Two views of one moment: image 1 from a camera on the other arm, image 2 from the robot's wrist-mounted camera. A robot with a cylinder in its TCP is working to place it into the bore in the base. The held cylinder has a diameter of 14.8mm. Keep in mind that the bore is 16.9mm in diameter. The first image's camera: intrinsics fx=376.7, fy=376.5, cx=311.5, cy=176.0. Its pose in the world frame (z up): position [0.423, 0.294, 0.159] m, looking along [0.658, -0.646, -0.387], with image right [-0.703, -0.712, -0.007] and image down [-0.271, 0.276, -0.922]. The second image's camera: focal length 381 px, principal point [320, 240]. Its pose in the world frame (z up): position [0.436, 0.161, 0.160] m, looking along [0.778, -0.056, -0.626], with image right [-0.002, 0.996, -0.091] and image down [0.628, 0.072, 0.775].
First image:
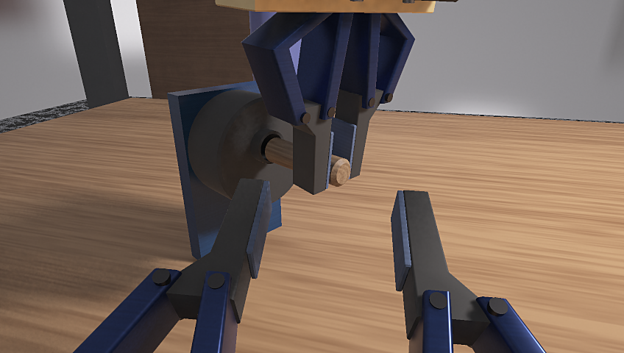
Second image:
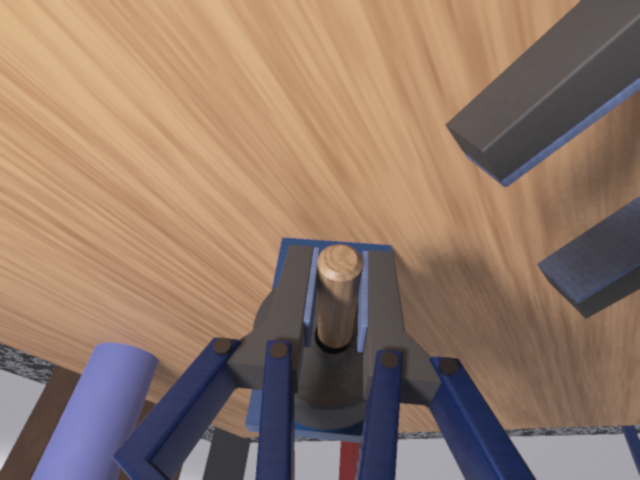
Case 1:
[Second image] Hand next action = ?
It's lined up and straight, so guide it straight in.
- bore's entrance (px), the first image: [272, 147]
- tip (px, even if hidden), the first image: [272, 149]
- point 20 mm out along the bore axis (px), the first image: [294, 155]
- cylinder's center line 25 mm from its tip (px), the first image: [301, 159]
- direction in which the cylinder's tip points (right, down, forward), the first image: [-0.70, -0.27, 0.66]
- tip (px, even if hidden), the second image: [334, 333]
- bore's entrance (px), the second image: [333, 335]
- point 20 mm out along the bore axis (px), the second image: [334, 314]
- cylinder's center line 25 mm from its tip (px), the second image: [337, 305]
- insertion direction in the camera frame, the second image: [0.00, 0.63, 0.78]
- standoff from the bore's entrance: 1.4 mm
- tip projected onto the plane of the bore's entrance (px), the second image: [334, 334]
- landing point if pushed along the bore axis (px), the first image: [271, 148]
